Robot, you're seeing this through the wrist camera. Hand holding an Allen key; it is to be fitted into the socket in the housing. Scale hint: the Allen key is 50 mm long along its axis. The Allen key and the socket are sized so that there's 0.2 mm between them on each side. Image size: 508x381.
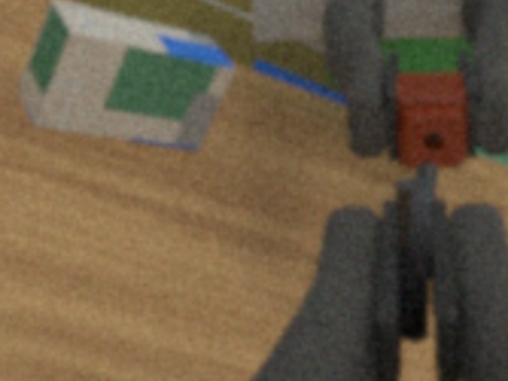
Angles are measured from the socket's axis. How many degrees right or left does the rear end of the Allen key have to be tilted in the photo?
3° right.
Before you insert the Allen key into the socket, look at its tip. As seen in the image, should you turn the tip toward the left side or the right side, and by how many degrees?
The left side, 3 degrees
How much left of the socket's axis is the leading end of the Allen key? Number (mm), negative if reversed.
1.4
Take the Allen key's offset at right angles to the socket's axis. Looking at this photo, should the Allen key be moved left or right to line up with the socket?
It should be moved right.
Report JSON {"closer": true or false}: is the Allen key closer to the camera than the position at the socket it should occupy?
{"closer": true}
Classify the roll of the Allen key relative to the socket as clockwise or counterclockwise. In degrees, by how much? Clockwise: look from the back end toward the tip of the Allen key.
Hard to tell from this view: probably between 8 degrees clockwise and 29 degrees counterclockwise. I'd look again from closer, or from another side.
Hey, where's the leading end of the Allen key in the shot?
(427, 171)
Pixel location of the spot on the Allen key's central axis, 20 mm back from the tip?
(422, 221)
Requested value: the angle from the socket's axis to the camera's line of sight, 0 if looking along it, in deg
19
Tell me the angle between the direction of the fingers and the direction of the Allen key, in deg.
3
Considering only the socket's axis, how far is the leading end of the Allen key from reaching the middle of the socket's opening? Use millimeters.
19.5 mm
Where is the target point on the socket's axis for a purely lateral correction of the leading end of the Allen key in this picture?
(436, 181)
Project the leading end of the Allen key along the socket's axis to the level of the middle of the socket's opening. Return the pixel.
(425, 132)
